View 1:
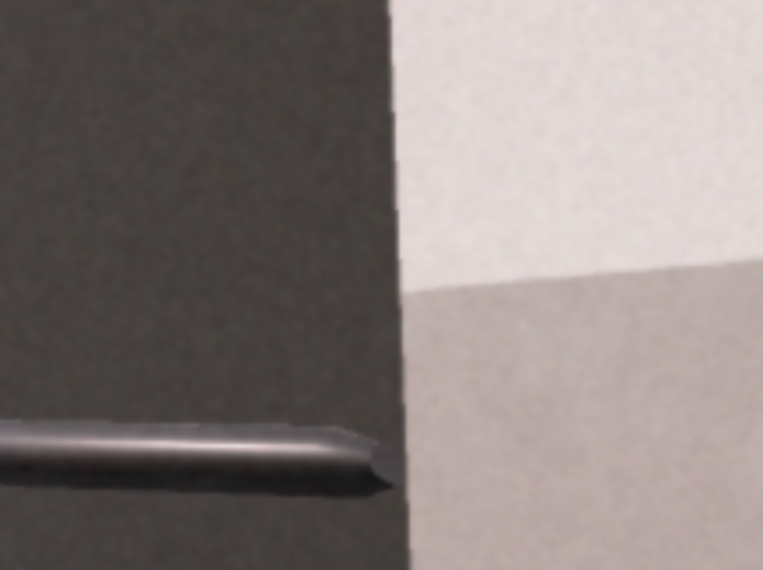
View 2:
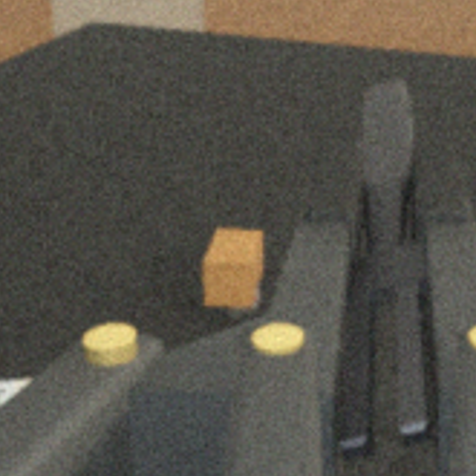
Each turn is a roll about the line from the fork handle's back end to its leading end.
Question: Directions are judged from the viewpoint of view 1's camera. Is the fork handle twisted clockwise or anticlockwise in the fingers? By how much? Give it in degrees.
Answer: clockwise, 15°

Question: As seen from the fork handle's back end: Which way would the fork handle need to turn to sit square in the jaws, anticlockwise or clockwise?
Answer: clockwise

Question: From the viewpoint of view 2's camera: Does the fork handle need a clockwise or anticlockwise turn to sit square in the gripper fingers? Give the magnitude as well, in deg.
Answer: clockwise, 15°

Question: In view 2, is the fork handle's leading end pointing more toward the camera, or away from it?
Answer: away
